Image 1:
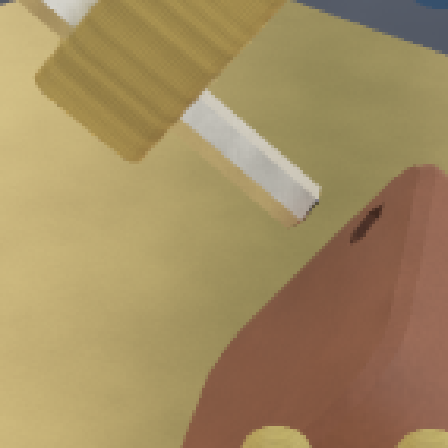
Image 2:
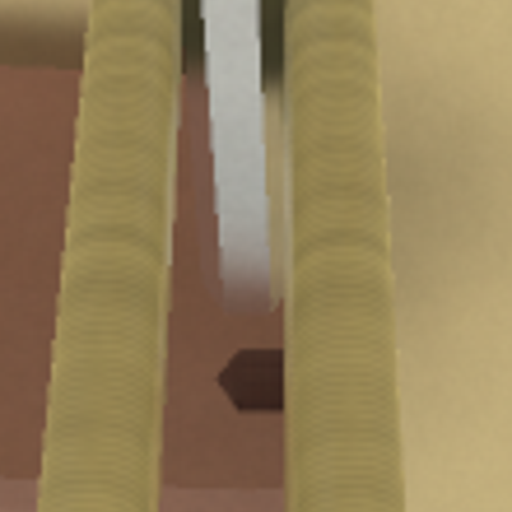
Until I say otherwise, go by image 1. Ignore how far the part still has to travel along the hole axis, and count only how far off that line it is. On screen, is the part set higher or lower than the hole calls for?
lower
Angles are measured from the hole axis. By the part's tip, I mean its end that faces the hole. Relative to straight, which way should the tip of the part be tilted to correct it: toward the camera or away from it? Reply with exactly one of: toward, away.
toward
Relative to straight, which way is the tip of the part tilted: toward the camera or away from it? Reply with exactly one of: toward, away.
away
